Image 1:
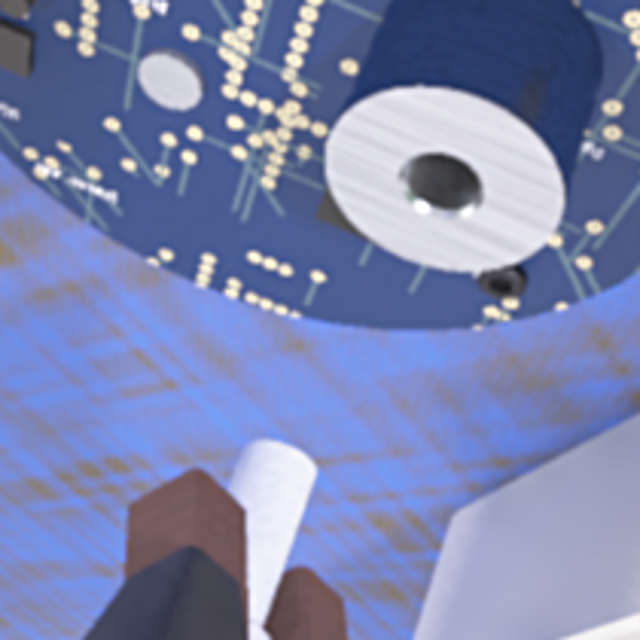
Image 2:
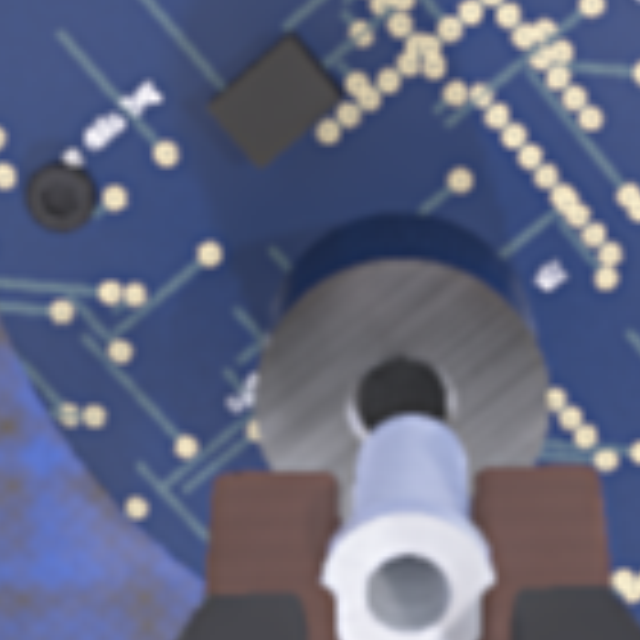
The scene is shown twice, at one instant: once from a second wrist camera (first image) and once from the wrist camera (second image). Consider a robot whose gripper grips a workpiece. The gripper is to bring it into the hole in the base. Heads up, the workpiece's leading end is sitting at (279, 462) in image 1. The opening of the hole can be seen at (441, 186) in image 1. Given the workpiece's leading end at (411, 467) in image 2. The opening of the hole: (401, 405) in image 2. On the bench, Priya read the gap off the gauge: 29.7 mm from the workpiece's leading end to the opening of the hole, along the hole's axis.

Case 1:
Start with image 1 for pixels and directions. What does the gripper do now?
Shift the workpiece 4.3 mm right and 4.0 mm towards the camera. Then slide it straight in.
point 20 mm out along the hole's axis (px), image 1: (375, 362)
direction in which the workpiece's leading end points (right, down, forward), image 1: [0.31, -0.84, 0.44]
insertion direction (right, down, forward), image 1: [0.34, -0.83, 0.44]
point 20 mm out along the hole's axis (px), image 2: (403, 503)
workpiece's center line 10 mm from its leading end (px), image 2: (409, 536)
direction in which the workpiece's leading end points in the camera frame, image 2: [0.01, -0.35, 0.94]
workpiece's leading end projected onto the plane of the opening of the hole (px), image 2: (407, 326)
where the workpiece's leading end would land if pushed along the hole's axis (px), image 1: (384, 198)
